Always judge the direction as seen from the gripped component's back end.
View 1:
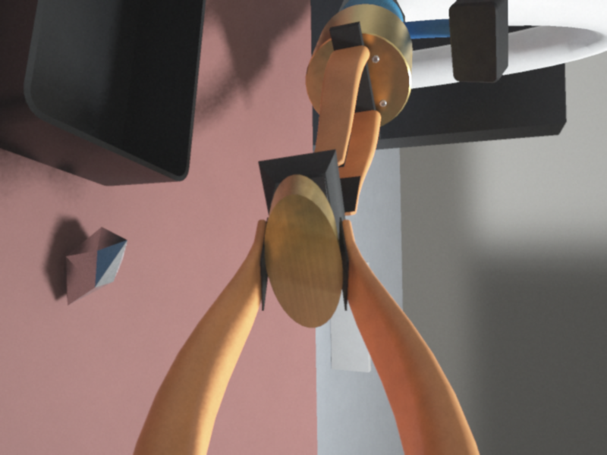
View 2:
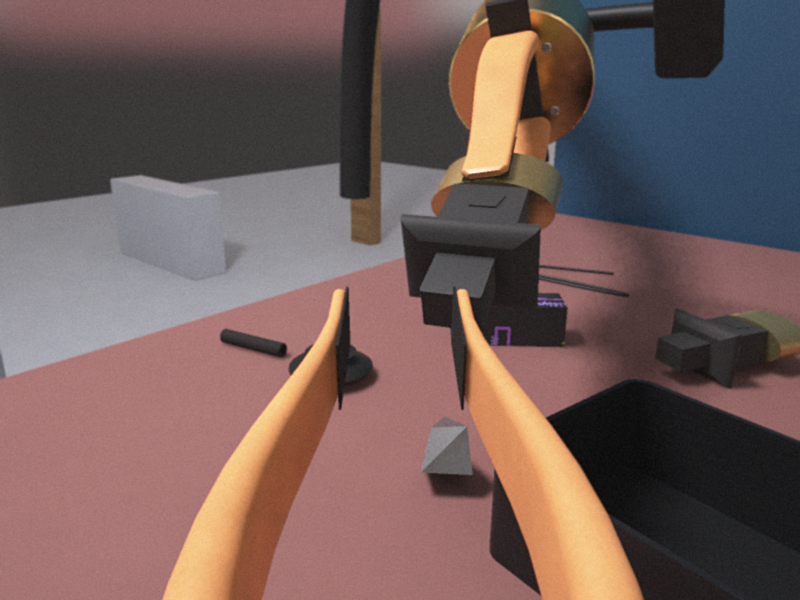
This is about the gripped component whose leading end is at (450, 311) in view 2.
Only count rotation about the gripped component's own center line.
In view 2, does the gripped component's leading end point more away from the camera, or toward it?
Toward

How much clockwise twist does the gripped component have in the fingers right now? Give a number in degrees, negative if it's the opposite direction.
-9
